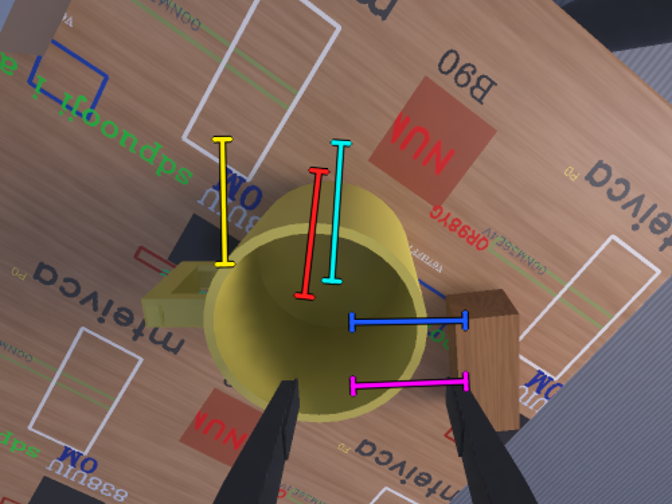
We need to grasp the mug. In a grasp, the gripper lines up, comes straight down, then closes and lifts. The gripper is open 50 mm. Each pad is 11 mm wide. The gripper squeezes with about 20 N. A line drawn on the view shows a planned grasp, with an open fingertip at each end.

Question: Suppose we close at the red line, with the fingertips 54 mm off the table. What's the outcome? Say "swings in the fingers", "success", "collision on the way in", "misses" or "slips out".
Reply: success
